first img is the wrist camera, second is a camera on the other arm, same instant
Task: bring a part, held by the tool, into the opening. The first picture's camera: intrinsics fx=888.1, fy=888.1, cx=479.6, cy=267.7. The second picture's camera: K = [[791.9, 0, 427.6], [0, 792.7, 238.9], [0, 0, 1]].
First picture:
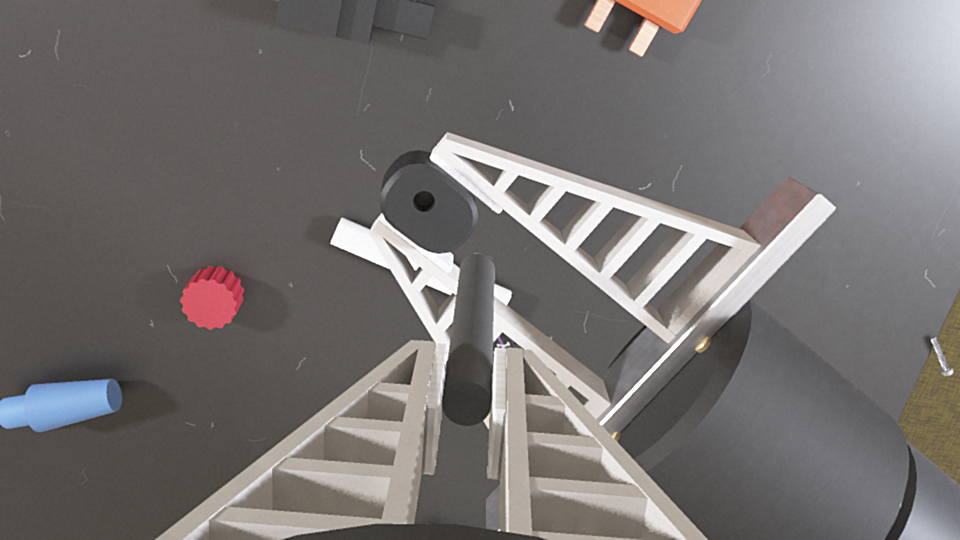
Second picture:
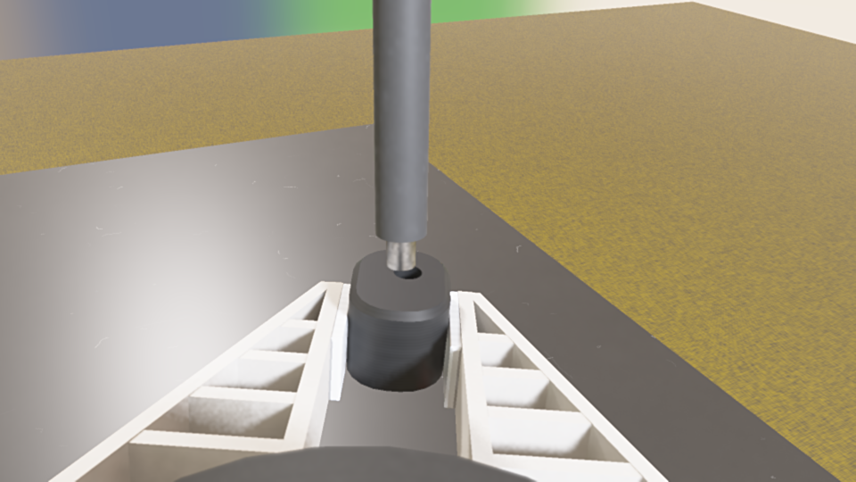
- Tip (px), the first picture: (477, 262)
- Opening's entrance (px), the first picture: (424, 201)
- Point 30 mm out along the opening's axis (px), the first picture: (425, 240)
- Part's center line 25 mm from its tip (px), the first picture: (474, 303)
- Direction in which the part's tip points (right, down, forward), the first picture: [0.03, -0.35, 0.94]
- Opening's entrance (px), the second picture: (407, 272)
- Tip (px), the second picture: (401, 264)
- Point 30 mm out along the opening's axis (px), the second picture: (420, 114)
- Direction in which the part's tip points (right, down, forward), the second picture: [-0.02, 0.92, 0.40]
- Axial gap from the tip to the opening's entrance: 10.9 mm
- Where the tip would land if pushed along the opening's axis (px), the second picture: (396, 323)
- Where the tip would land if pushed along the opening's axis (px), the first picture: (475, 247)
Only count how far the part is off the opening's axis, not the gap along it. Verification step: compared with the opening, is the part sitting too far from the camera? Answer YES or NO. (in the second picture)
NO
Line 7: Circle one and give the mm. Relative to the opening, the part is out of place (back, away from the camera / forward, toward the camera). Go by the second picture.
Forward, toward the camera, 16.9 mm
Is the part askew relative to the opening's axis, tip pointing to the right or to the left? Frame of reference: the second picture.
Right
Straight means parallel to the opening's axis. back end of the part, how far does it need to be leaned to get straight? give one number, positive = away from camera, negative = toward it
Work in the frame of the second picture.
-3.9°
